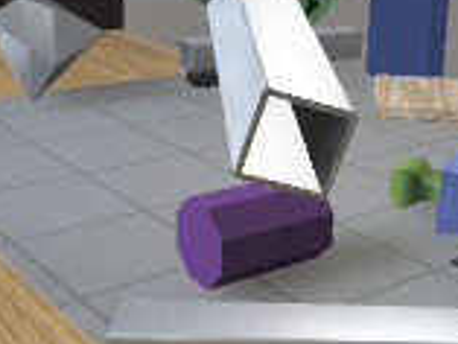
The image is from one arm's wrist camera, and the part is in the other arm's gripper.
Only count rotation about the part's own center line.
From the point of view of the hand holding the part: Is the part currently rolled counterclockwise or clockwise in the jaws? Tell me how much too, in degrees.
16 degrees clockwise
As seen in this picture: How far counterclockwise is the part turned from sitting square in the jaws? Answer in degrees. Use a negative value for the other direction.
16
